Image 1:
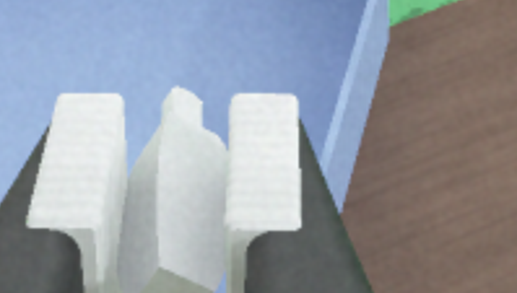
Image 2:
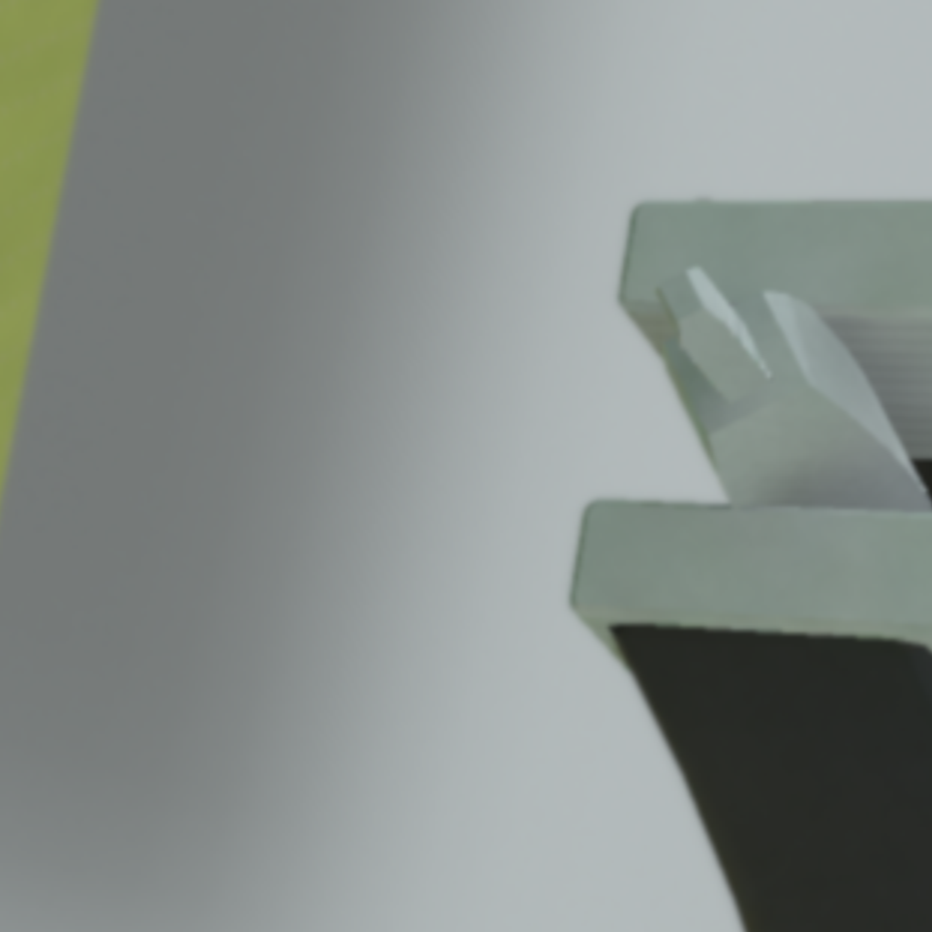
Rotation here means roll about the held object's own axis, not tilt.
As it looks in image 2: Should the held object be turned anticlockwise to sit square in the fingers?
No

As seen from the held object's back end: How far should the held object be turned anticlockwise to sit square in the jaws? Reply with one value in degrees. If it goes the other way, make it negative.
31

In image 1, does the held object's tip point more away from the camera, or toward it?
Away
